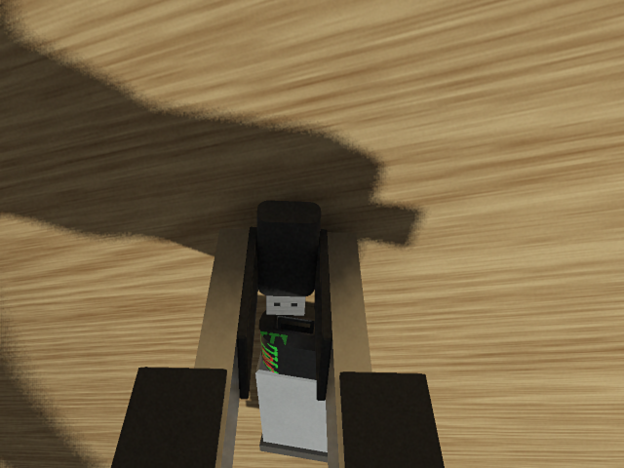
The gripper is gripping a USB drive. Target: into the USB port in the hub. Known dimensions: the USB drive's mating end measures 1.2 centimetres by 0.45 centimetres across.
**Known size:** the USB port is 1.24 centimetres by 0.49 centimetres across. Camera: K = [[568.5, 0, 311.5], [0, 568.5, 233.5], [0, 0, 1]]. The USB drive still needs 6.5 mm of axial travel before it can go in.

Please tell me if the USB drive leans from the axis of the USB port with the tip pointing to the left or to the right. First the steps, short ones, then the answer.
Tip at [285, 309]
30 mm back along its center line: [287, 247]
If it were straight, that would be at [284, 250]
The difference has a component of 3.8 px to the right
At about 3.6 px/mm, that's 3.8 / 3.6 = 1.1 mm
Its back end leans asin(1.1 / 30) = 2° that way, so its tip points to the left
Answer: Left
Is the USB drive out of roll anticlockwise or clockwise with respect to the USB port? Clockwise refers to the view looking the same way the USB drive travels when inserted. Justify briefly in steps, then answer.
Across its tip, its midline runs from [266, 308] to [304, 310]
Matched to the USB port, that would run from [266, 306] to [304, 312]
So it's rolled about 10° anticlockwise
Answer: Anticlockwise
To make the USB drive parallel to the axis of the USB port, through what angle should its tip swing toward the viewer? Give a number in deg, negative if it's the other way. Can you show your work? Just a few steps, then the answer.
If it were straight, the USB drive would be seen about 33° from end-on
It's seen about 35° from end-on
Its back end leans 35 - 33 = 2° away from the viewer, so its tip points toward the viewer
Answer: -2
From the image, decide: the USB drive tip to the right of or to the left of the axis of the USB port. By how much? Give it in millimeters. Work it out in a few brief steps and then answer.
Tip at [285, 309], USB port at [295, 324]
Gap along the axis ≈ 6.5 mm
Pushed straight in, it lands at [285, 320]
Its miss has a component of 9.4 px to the left
Scale that way ≈ 3.08 px/mm
Offset = 9.4 / 3.08 = 3.1 mm
Answer: Left, 3.1 mm
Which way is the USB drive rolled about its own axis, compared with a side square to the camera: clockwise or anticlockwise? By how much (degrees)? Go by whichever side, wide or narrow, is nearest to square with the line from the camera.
0 degrees
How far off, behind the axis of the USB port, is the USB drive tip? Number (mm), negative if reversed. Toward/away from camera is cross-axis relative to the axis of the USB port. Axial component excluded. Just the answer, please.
1.7
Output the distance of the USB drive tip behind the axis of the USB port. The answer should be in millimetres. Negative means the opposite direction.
1.7
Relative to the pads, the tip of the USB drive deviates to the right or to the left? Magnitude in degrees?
0 degrees
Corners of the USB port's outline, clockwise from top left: [277, 315], [315, 321], [312, 334], [274, 328]
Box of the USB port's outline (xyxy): [274, 315, 315, 334]
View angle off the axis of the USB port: 31 degrees
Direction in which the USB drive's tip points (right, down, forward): [-0.06, 0.68, 0.73]
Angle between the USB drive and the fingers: 81 degrees
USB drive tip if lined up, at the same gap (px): [295, 313]
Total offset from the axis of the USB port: 3.5 mm
